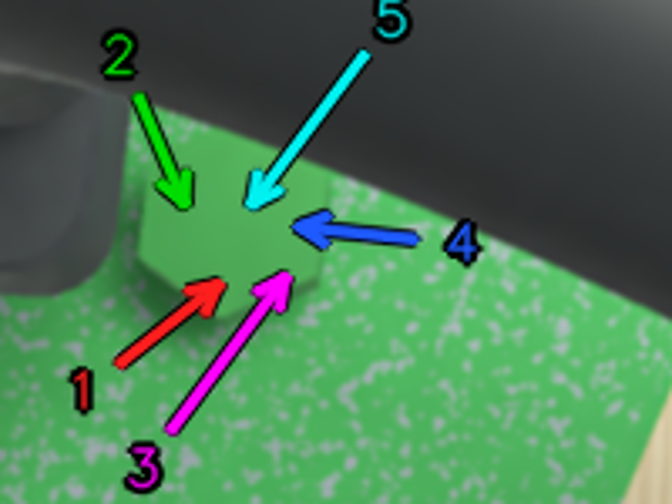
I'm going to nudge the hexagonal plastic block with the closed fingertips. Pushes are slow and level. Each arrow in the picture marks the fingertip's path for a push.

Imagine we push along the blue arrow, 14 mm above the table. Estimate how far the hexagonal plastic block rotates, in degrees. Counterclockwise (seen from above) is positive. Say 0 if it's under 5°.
0
